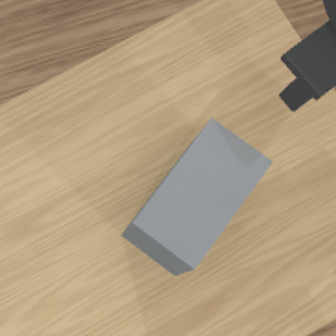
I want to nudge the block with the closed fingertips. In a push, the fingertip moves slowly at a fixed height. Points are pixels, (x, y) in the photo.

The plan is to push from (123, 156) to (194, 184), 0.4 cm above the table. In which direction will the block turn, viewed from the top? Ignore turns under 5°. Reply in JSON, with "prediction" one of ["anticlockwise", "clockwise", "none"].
{"prediction": "clockwise"}
